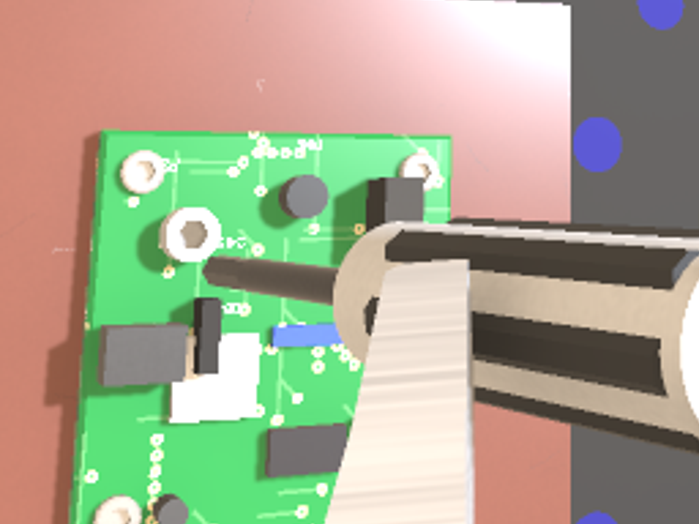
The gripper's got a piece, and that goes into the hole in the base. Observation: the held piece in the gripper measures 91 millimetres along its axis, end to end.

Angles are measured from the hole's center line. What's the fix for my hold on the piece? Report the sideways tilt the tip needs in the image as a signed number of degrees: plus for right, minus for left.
11°
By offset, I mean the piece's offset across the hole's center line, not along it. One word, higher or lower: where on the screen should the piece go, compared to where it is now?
higher
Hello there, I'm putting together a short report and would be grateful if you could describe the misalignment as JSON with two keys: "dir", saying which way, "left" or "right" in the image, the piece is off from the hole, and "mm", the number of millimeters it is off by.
{"dir": "left", "mm": 3.8}
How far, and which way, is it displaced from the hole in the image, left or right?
3.8 mm left
